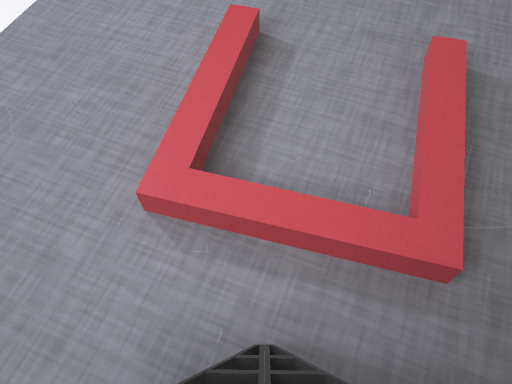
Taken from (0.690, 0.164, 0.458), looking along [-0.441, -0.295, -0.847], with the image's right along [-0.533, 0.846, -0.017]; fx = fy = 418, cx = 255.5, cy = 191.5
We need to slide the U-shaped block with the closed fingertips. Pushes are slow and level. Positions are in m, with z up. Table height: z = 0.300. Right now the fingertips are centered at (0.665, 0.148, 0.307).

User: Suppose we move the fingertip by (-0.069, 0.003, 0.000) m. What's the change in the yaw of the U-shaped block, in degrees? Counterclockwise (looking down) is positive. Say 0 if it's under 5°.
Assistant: 11
